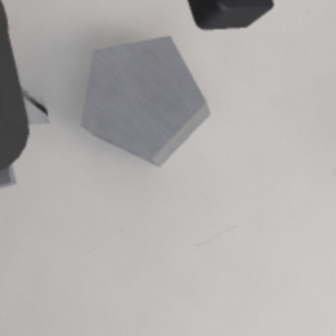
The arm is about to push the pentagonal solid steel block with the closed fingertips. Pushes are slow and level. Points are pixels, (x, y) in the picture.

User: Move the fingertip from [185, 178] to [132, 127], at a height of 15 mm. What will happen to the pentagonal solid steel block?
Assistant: It slides, and turns clockwise by about 30° (seen from above).
